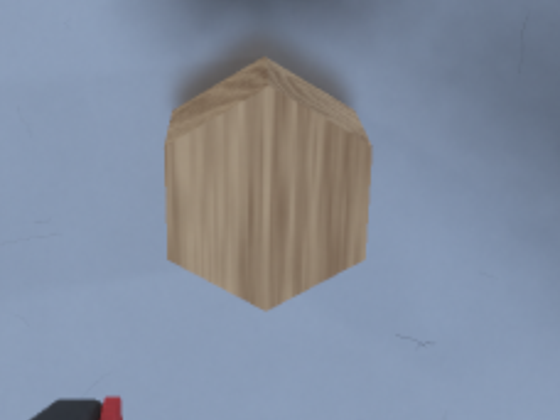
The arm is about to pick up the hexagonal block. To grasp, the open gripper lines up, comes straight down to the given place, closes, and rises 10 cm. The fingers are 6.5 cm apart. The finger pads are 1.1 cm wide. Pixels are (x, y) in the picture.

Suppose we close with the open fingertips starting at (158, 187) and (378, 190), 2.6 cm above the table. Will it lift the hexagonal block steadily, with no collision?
Yes
